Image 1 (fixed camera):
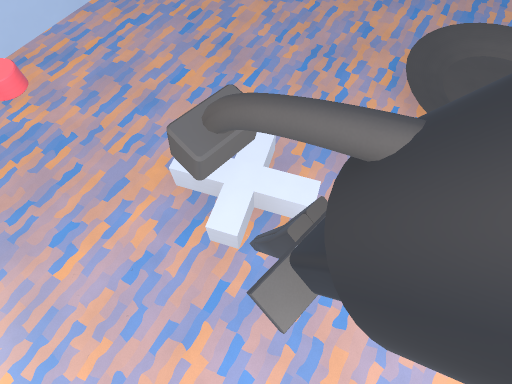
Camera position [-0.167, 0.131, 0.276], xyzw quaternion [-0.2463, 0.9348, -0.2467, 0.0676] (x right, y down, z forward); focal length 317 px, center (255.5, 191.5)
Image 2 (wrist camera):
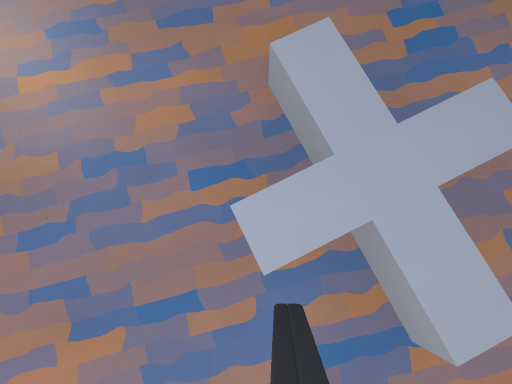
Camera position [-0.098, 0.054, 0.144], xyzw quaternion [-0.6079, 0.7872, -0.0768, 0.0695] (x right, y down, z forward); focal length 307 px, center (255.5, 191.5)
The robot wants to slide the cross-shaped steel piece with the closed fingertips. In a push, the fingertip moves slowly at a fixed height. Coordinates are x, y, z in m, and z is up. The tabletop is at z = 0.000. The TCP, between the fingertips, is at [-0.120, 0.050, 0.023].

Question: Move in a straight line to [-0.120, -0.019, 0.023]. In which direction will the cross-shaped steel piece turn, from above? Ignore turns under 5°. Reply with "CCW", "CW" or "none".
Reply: CCW

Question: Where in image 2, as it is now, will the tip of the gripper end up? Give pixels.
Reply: [461, 263]

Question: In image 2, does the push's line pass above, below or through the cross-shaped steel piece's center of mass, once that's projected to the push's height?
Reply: Below it

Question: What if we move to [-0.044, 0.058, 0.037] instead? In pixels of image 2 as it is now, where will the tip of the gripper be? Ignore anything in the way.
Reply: [214, 118]

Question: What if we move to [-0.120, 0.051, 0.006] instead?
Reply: [281, 305]

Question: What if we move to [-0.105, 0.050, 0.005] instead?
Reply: [274, 269]

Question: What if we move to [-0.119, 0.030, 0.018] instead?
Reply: [333, 294]

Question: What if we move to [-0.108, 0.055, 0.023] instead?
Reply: [266, 283]

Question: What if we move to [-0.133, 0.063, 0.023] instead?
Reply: [262, 357]
